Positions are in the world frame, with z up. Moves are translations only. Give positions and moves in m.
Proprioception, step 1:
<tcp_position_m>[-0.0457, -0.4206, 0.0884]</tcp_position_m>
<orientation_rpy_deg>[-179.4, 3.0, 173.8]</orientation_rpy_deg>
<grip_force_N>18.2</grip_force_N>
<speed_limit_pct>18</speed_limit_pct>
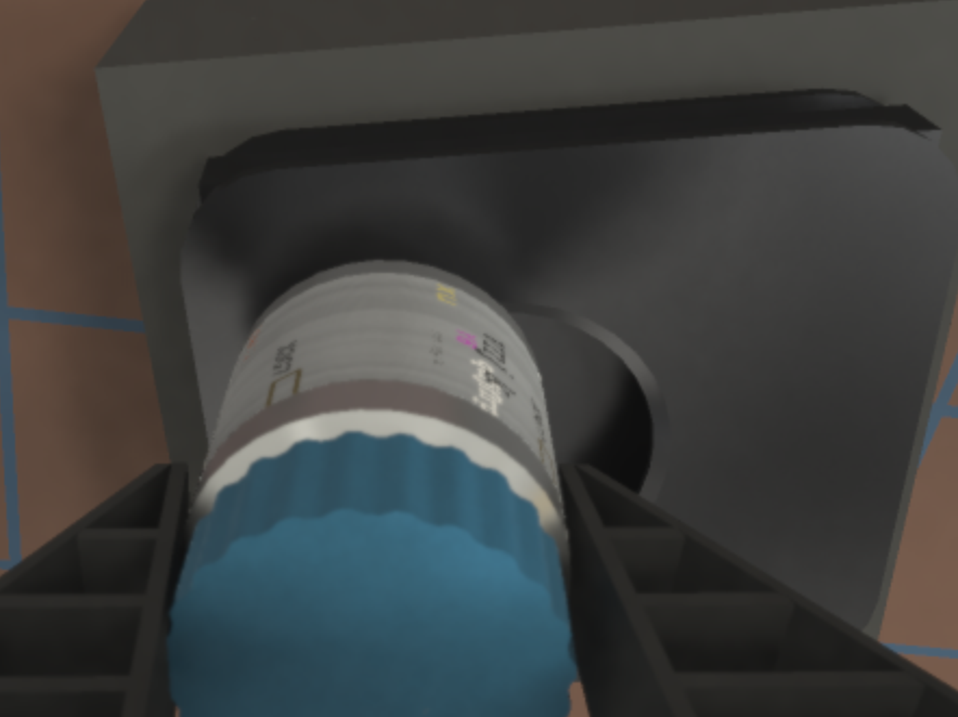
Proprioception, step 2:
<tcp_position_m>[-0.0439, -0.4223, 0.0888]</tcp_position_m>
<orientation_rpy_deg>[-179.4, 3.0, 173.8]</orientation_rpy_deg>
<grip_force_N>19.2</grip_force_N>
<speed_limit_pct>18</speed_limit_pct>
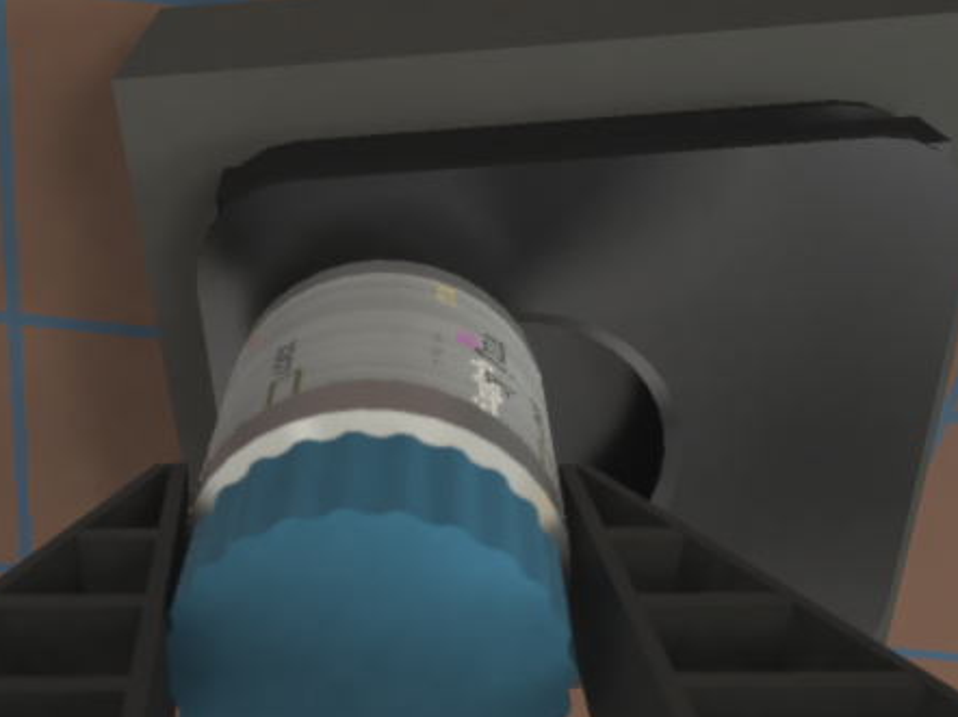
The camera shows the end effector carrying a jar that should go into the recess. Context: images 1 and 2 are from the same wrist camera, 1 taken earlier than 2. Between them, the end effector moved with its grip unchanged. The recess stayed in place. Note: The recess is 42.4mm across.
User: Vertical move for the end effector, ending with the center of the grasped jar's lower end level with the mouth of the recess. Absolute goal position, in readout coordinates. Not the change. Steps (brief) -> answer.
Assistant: Now at [-0.0439, -0.4223, 0.0888]
Move by [0.0000, 0.0000, -0.0086]
x: -0.0439 + 0.0000 = -0.0439
y: -0.4223 + 0.0000 = -0.4223
z: 0.0888 - 0.0086 = 0.0802
Answer: [-0.0439, -0.4223, 0.0802]
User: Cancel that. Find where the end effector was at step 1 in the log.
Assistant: [-0.0457, -0.4206, 0.0884]
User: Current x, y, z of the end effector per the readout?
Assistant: [-0.0439, -0.4223, 0.0888]
